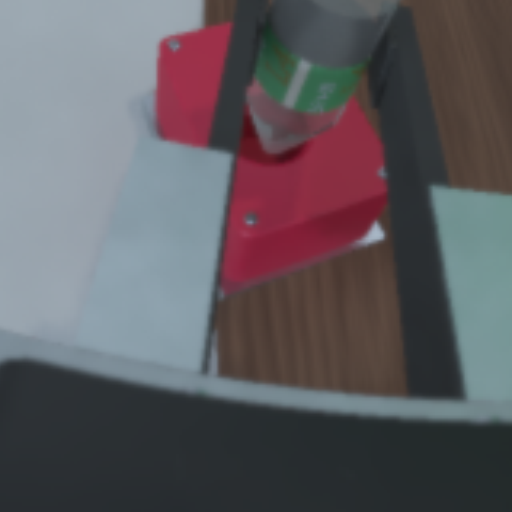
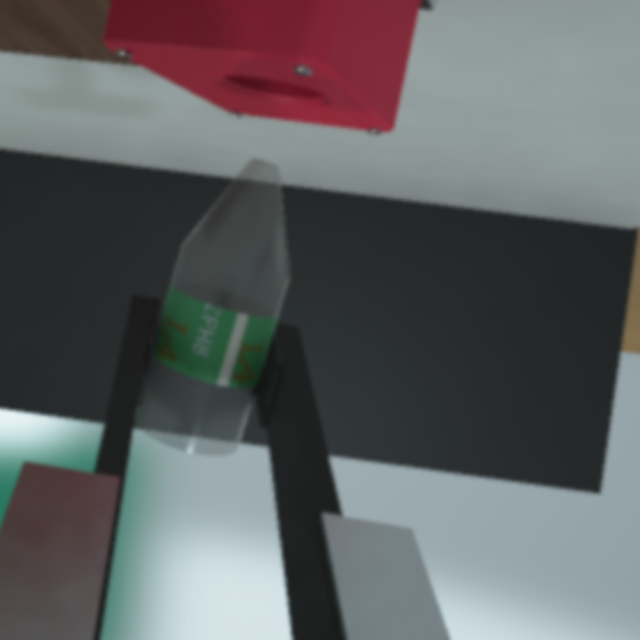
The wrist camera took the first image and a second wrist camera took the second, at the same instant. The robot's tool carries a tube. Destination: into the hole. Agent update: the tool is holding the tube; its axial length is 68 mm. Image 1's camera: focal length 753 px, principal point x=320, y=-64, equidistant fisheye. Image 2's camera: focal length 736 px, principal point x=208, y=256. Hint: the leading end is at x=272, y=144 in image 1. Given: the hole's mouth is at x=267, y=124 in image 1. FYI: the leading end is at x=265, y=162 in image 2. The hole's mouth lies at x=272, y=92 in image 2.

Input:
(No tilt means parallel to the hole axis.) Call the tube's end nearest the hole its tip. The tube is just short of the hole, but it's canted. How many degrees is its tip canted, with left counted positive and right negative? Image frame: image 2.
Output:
-5°
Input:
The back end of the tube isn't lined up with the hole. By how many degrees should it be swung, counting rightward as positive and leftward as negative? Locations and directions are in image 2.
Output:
+5°
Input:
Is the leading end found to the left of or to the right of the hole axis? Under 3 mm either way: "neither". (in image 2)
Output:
neither
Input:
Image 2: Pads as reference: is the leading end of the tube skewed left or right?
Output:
Right
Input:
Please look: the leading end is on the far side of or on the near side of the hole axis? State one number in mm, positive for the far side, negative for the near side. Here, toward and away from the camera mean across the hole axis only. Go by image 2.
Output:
-19.6
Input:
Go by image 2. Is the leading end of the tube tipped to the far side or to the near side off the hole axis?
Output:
Near side
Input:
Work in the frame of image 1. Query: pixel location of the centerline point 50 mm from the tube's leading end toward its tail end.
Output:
x=322, y=28
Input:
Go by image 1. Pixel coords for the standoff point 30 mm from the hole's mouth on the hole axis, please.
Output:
x=282, y=69
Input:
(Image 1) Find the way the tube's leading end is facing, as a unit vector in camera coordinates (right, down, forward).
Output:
[-0.28, 0.75, 0.60]
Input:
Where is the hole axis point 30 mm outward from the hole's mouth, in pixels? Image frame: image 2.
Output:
x=250, y=204
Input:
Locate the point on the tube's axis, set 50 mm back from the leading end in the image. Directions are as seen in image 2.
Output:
x=206, y=360
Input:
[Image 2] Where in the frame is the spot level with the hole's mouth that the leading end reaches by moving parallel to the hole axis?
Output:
x=282, y=78
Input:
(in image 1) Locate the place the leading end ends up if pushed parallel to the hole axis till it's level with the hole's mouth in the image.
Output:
x=263, y=177
